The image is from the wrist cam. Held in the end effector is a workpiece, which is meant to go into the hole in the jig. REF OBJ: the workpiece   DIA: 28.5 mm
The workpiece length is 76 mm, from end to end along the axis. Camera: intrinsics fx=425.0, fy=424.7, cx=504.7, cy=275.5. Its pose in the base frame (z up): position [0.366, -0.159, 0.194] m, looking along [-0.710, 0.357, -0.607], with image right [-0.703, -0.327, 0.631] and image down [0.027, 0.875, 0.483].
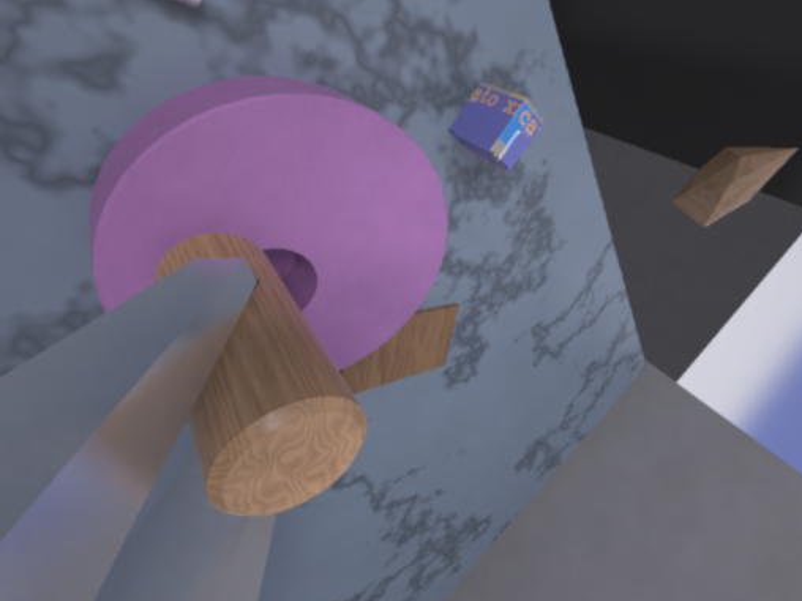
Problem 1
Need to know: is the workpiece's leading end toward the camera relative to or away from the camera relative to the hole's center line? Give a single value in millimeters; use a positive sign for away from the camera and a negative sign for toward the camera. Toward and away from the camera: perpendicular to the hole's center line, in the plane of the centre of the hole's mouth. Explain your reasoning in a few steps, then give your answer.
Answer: Tip at (215, 273), hole at (270, 288)
Gap along the axis ≈ 10.1 mm
Pushed straight in, it lands at (208, 258)
Its miss has a component of 51.4 px toward the camera
Scale that way ≈ 2.63 px/mm
Offset = 51.4 / 2.63 = 19.5 mm
Answer: -19.5

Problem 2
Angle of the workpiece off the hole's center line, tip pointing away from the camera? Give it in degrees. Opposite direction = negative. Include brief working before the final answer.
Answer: If it were straight, the workpiece would be seen about 31° from end-on
It's seen about 30° from end-on
Its back end leans 31 - 30 = 1° toward the camera, so its tip points away from the camera
Answer: 1

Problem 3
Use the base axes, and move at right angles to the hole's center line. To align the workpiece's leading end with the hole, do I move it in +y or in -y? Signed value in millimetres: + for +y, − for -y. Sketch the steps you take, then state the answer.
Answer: Move right ≈ 12.0 mm, along [-0.90, -0.44, 0.00]
Move away from the camera ≈ 19.6 mm, along [-0.44, 0.90, 0.00]
y: 12.0 × -0.44 + 19.6 × 0.9 = 12.4 mm
Answer: 12.4

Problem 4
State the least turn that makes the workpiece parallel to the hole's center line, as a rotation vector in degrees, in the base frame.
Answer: [0, 0, 0]

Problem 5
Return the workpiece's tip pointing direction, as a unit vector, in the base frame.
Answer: [-0.01, 0.00, -1.00]

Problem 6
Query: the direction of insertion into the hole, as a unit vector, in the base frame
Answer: [0.00, 0.00, -1.00]

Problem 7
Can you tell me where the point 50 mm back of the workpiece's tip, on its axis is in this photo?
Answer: (261, 378)

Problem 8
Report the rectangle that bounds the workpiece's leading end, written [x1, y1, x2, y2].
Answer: [162, 236, 261, 308]

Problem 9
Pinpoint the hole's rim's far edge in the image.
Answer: (286, 320)

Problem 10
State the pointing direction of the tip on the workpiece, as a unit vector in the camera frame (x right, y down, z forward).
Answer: [-0.63, -0.48, 0.61]

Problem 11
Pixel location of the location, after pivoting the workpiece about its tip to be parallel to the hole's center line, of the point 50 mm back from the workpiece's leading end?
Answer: (263, 379)
